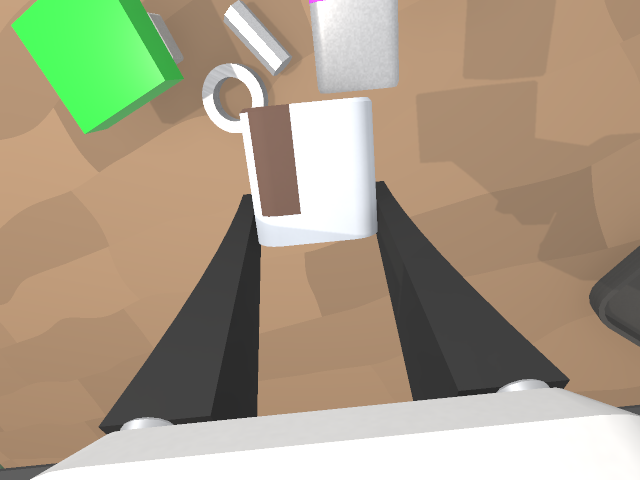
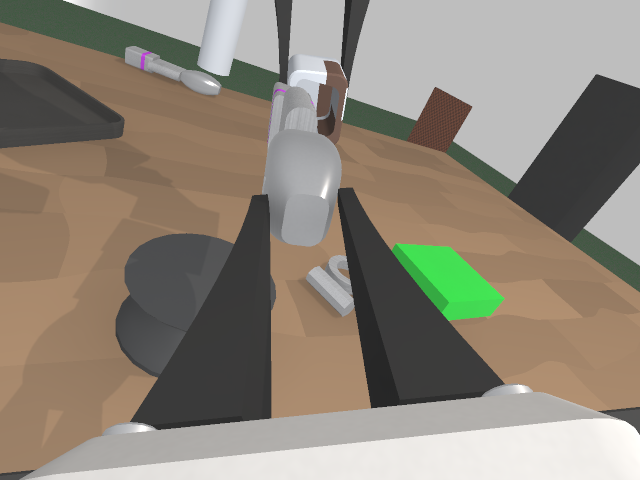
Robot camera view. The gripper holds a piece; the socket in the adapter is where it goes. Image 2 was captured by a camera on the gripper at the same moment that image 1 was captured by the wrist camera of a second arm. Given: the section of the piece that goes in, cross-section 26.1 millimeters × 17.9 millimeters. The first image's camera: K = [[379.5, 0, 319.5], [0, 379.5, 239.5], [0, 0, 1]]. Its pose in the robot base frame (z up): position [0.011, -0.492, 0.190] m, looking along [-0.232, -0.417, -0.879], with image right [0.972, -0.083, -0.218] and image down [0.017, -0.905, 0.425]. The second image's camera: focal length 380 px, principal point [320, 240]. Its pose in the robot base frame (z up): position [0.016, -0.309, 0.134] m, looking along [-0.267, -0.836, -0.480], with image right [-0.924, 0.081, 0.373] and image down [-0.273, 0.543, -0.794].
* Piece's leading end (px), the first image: [355, 86]
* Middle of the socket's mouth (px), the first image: [305, 104]
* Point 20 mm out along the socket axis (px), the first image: [296, 12]
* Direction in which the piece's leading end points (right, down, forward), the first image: [0.10, 0.90, 0.43]
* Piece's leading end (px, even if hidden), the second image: [289, 112]
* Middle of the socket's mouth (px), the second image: [315, 111]
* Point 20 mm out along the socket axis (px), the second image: [318, 127]
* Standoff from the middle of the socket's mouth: 3.0 mm
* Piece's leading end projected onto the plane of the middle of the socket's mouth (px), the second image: [289, 110]
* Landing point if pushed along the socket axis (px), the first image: [356, 99]
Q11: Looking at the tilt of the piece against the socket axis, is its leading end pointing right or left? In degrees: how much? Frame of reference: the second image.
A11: Left, 2°
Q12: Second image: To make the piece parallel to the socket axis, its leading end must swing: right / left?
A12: Right
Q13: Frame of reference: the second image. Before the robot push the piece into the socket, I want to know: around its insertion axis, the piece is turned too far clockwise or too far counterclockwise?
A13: Too far clockwise
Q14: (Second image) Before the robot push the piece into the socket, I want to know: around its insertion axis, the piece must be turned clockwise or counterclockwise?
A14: Counterclockwise
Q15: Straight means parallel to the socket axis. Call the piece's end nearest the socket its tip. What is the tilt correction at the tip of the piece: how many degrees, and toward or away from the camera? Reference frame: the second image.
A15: 7° toward the camera
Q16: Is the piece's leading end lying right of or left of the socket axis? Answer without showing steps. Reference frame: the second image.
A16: Left
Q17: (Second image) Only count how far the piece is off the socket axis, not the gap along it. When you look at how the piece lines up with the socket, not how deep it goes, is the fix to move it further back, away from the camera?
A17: Yes
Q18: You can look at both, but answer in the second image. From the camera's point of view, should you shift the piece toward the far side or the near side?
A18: The far side
